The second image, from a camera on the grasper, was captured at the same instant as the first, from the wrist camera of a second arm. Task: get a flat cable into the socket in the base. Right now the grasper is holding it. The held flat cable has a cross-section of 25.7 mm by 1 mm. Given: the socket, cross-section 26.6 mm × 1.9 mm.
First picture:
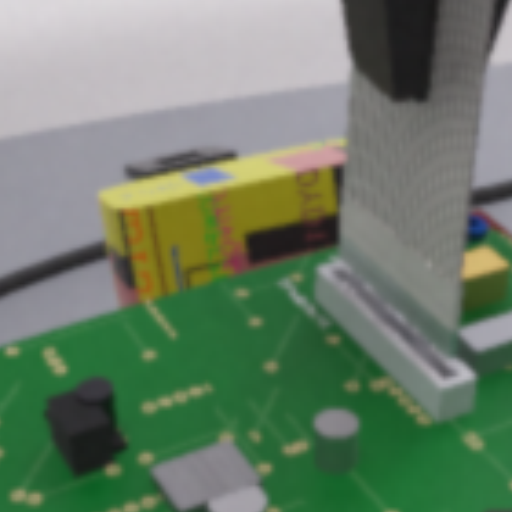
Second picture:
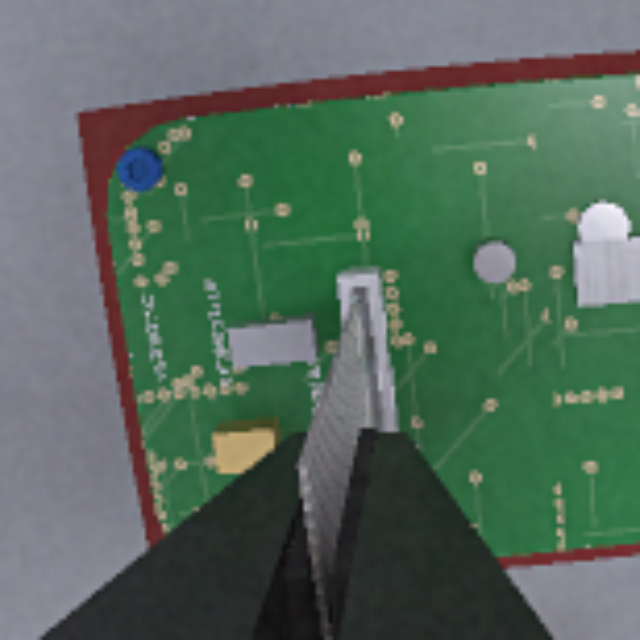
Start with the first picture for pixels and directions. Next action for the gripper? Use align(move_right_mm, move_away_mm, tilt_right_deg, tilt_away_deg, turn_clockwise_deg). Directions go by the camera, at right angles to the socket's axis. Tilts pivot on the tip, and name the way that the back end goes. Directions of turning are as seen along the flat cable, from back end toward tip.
align(-0.2, -0.2, 0, 0, 0)
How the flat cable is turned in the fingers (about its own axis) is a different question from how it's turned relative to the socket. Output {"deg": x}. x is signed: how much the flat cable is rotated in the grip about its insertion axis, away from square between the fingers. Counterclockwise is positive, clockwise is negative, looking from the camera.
{"deg": 5.6}
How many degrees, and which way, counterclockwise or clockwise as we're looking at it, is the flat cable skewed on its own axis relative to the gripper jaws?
5.6 degrees counterclockwise
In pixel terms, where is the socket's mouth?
(391,319)
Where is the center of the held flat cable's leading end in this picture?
(393,305)
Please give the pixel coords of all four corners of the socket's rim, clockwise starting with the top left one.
(331,269), (344,266), (458,373), (444,378)
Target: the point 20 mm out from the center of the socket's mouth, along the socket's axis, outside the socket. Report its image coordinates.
(402,174)
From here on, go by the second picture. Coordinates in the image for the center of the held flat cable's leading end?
(368,399)
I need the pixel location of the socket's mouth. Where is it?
(371,394)
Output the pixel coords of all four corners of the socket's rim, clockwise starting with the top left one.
(351,288), (367,286), (391,494), (376,496)
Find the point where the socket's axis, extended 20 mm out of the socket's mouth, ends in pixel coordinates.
(361,446)
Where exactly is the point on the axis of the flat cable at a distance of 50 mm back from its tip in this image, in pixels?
(336,578)
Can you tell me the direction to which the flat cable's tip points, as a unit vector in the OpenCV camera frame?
[0.00, -0.29, 0.96]
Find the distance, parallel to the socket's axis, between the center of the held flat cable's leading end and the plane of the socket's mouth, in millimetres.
1.9 mm
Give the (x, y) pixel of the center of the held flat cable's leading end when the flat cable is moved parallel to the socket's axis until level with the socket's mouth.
(369,394)
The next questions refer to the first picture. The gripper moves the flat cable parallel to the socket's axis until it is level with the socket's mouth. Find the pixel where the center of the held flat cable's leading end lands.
(393,318)
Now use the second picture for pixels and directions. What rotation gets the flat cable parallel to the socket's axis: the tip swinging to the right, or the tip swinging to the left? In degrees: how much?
Right, 0.2°
